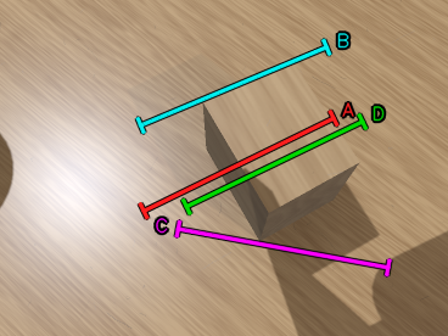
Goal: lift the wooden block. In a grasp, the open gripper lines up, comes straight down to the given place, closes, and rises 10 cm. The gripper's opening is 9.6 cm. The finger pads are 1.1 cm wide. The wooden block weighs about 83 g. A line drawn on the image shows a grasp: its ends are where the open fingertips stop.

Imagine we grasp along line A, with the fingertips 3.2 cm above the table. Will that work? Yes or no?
Yes
